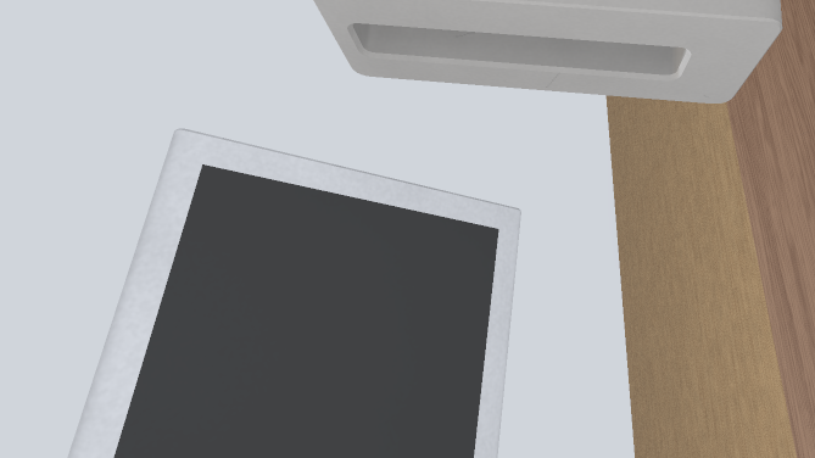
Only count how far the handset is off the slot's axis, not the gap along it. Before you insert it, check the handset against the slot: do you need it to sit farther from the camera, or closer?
Closer
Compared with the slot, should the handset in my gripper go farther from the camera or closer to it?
It should go closer to the camera.
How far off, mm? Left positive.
24 mm
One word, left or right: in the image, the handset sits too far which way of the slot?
left
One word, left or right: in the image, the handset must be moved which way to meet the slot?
right
